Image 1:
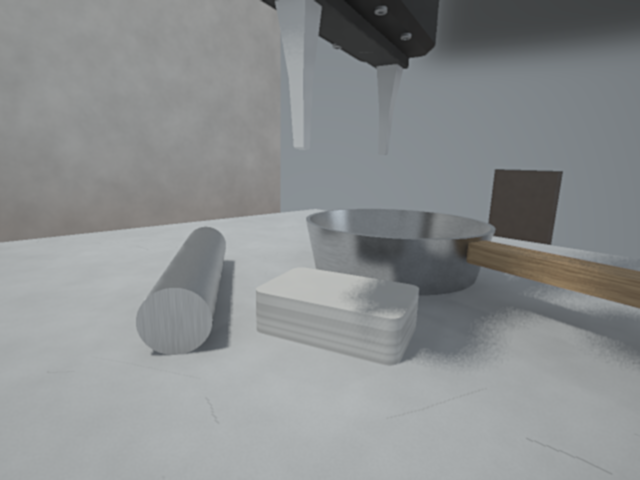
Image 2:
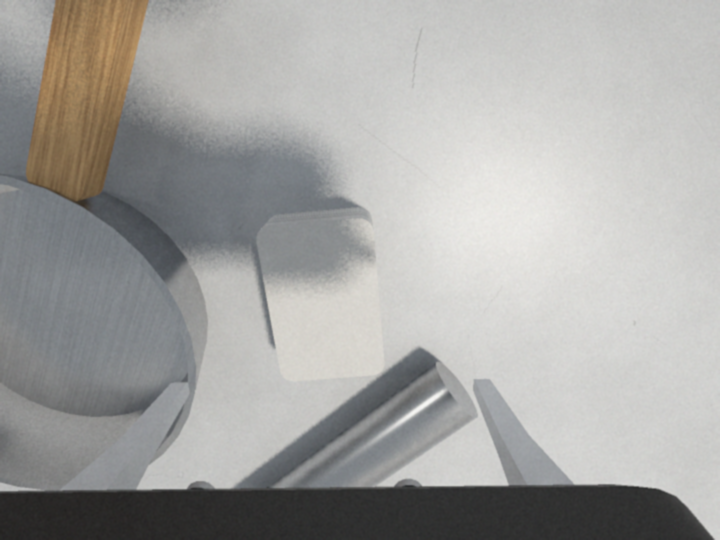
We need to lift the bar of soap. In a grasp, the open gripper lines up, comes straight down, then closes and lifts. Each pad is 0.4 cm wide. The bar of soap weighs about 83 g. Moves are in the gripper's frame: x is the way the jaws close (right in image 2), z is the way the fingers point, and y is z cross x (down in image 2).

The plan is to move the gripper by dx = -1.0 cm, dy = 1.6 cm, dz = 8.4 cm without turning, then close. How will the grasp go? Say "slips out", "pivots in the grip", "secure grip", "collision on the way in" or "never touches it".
secure grip

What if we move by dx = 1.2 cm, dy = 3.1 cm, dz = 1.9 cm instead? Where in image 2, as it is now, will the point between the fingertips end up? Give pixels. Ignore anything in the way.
(369, 423)

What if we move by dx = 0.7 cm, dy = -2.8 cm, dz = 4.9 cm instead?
(354, 248)

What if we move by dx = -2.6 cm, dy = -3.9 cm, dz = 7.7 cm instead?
(279, 206)

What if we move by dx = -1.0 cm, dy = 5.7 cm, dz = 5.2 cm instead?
(321, 421)

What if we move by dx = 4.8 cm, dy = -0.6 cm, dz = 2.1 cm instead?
(473, 331)

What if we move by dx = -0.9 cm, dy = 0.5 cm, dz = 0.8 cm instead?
(304, 384)
